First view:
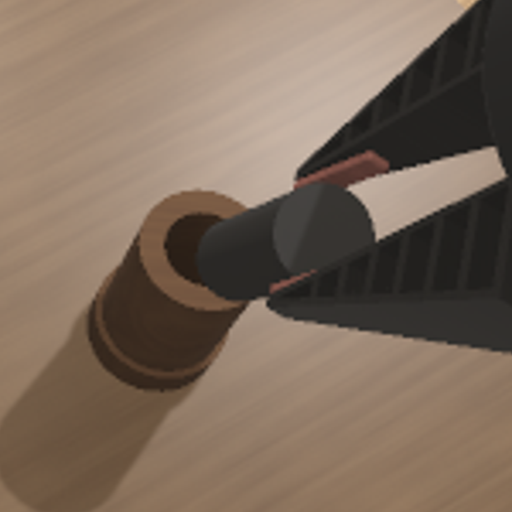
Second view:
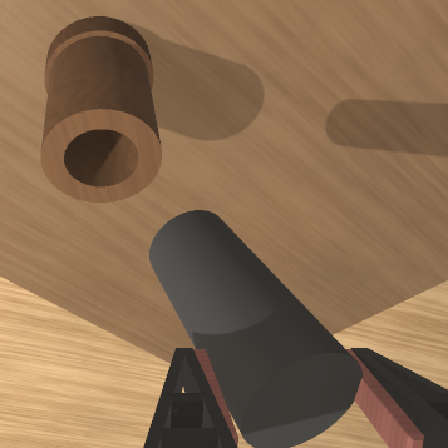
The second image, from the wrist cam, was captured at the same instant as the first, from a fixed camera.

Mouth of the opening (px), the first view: [205, 249]
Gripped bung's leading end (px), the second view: [188, 246]

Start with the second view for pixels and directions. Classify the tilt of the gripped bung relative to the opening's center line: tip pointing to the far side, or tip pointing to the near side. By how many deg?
Far side, 9 degrees

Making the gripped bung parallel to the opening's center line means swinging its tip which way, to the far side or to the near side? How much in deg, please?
Near side, 9 degrees
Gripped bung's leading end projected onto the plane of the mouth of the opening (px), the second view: [170, 154]
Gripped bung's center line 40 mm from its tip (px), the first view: [314, 238]
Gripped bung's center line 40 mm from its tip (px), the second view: [287, 382]
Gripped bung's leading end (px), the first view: [236, 260]
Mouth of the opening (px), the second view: [101, 159]
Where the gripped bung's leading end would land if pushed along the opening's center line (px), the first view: [196, 317]
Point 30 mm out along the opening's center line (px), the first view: [239, 197]
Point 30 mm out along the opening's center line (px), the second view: [103, 234]

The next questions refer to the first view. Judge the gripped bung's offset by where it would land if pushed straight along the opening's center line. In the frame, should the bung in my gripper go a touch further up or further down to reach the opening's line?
up

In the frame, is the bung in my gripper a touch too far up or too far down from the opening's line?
down

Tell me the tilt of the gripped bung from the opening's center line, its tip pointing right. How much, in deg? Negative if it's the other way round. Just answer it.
-6
